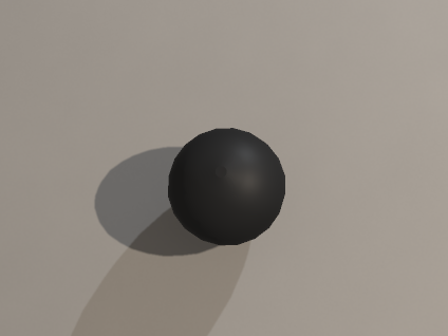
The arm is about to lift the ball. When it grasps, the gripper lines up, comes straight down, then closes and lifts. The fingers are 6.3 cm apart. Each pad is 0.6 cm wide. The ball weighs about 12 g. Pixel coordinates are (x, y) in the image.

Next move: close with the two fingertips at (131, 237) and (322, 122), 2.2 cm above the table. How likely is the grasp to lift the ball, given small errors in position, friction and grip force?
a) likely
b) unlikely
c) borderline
c
